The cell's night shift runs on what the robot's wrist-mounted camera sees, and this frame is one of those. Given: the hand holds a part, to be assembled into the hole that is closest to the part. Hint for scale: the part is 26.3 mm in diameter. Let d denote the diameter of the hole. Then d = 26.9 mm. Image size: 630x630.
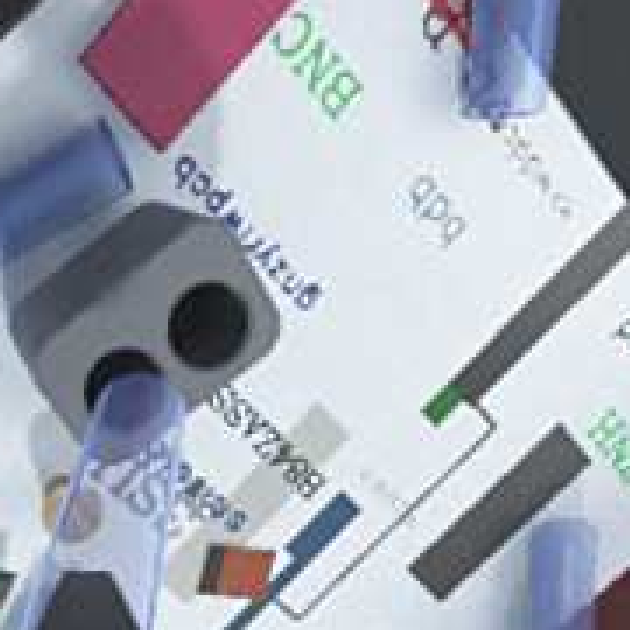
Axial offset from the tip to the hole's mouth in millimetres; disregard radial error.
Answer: Can't tell exactly from this far: about 17 to 51 mm. A closer look would help.
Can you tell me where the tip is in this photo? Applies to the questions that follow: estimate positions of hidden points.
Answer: (140, 416)
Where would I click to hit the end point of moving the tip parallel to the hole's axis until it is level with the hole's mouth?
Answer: (113, 384)
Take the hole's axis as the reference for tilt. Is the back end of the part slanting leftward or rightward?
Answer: It slants leftward.
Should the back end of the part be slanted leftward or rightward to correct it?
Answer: It should be slanted rightward.
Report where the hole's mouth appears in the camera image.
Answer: (125, 391)
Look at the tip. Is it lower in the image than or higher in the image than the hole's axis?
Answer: Higher
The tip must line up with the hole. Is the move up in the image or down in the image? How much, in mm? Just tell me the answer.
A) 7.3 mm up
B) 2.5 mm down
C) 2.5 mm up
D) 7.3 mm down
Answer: B
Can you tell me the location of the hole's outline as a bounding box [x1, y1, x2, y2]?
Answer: [84, 349, 165, 432]
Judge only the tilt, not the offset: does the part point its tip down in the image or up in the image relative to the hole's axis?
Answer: Up
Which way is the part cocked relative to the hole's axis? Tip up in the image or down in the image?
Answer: Up
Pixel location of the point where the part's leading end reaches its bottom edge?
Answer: (139, 454)
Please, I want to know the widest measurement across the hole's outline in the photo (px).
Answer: 85 px
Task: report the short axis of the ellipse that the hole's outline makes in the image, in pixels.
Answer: 79 px
